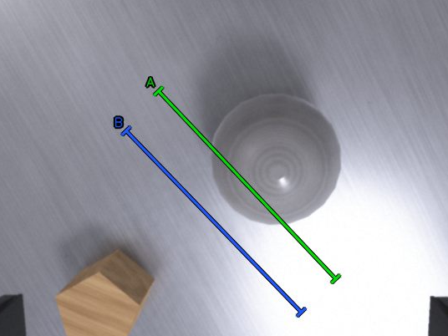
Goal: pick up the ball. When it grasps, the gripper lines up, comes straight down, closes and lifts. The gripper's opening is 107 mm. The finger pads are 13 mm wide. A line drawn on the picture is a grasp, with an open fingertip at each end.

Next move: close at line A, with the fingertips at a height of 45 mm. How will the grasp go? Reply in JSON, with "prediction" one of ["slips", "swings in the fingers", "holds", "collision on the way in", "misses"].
{"prediction": "slips"}
